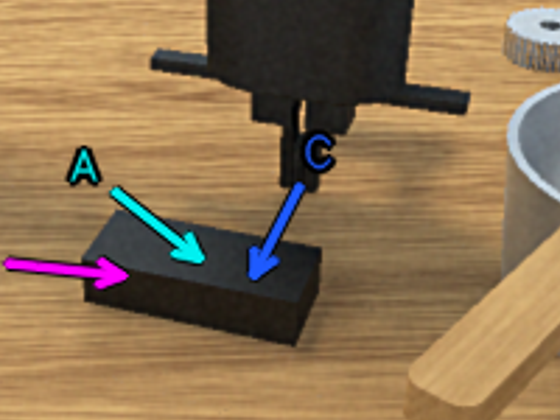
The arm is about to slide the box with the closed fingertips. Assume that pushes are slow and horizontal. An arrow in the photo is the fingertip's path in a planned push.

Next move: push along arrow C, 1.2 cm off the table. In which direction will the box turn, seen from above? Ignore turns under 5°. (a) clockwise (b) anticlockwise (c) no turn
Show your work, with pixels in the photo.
The push goes from (299, 186) to (254, 275).
In the photo, it goes mostly down.
The center of mass is at (201, 275). Projected to the push's height, it's at (201, 270).
The push's line passes right of the center of mass.
Pushing down, right of the center of mass, turns it clockwise.
Answer: a
